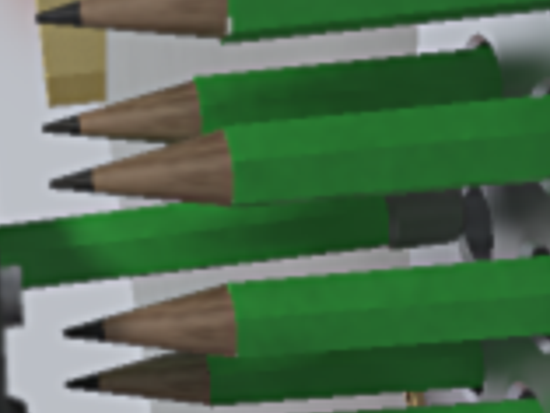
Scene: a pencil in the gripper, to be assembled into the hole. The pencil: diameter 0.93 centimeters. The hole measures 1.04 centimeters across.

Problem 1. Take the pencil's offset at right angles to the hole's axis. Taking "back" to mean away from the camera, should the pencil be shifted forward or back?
back

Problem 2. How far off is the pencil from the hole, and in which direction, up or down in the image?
2.9 mm up

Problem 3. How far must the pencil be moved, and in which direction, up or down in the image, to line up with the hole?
2.9 mm down

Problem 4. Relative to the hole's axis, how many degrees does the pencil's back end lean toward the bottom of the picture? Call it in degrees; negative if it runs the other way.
1.9

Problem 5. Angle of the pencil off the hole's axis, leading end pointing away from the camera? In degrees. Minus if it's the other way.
-1.2

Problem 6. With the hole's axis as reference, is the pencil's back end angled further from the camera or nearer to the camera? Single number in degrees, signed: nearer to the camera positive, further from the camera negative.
-1.2
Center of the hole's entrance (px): (472, 226)
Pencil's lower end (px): (455, 204)
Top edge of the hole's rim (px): (466, 184)
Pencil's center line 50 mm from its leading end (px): (39, 254)
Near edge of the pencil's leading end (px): (466, 202)
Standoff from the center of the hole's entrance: 2.4 mm
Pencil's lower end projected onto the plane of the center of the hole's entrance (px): (476, 202)
